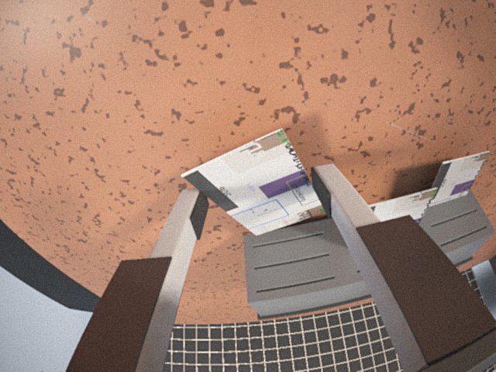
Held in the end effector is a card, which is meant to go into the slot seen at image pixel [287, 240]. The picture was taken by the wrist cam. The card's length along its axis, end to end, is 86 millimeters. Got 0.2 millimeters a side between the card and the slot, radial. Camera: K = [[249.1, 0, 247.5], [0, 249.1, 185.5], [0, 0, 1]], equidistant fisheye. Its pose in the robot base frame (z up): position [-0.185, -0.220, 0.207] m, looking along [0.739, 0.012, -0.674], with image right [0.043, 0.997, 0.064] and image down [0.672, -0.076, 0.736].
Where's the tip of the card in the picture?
(289, 223)

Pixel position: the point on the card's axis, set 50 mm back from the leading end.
(260, 190)

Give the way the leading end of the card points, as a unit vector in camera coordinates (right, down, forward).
[0.46, 0.49, 0.74]

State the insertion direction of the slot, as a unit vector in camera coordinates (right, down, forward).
[0.23, 0.65, 0.73]

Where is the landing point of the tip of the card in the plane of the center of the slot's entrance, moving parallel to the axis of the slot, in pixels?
(291, 233)

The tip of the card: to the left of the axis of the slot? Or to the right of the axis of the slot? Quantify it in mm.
Right, 4 mm

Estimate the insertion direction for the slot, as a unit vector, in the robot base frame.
[0.98, 0.19, 0.00]

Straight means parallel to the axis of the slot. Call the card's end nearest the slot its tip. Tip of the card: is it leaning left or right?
Right.

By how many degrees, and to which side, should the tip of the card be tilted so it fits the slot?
15° to the left

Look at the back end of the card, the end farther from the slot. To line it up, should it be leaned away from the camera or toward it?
Away

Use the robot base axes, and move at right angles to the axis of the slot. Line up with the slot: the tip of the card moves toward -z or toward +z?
+z

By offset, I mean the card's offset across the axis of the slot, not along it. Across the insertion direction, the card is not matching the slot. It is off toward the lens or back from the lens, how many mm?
Back from the lens, 5 mm.

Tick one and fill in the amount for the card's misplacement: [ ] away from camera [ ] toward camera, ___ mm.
Away from camera, 5 mm

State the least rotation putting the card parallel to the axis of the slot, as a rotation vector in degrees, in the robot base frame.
[1, -6, -15]
